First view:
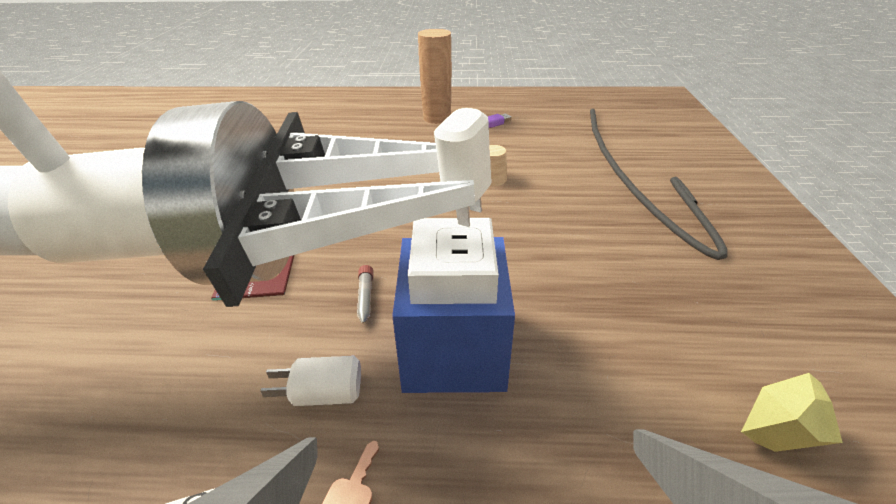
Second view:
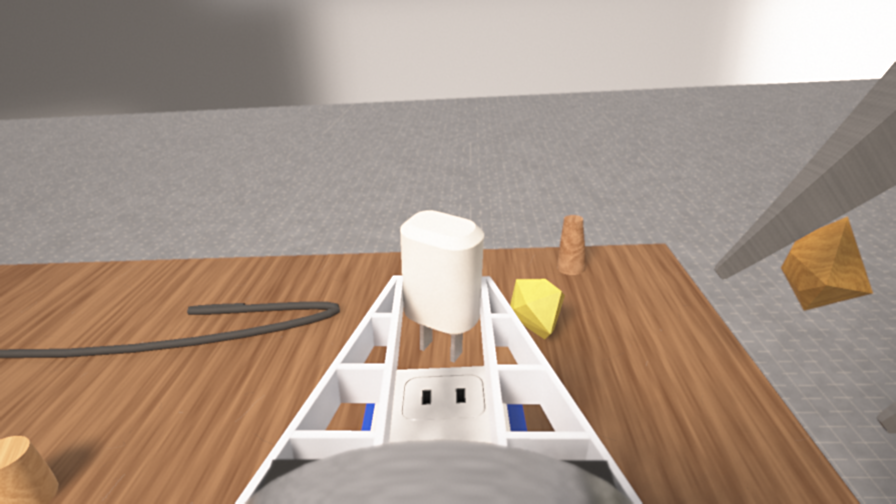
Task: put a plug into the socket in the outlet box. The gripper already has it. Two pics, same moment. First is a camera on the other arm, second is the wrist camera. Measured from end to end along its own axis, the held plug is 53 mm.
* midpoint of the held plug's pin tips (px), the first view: (470, 218)
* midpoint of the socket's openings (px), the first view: (459, 244)
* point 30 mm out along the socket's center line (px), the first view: (459, 194)
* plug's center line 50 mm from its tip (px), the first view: (461, 126)
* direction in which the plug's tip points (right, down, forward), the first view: [0.10, 0.74, 0.66]
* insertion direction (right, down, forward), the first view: [0.01, 0.79, 0.62]
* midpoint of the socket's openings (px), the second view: (443, 396)
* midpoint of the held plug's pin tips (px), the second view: (441, 351)
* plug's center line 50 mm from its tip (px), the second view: (442, 232)
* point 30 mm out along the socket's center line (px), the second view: (438, 328)
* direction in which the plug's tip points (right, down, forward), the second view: [-0.01, 0.86, 0.51]
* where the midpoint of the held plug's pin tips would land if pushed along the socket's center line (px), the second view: (443, 386)
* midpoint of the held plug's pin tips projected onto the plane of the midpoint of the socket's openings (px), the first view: (469, 244)
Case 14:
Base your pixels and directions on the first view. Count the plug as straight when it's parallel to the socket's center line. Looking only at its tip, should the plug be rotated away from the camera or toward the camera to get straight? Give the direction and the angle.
Toward the camera, 4°
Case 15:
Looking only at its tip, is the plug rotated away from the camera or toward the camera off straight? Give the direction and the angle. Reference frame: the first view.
Away from the camera, 4°
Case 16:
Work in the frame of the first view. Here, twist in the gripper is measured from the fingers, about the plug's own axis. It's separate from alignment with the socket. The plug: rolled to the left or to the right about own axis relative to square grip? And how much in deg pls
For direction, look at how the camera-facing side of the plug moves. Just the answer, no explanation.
left, 29 degrees
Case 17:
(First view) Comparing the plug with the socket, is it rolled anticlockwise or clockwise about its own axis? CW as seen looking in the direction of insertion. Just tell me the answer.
clockwise
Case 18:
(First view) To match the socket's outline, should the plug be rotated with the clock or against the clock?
against
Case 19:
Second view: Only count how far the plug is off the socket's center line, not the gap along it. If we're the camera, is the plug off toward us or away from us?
away from us
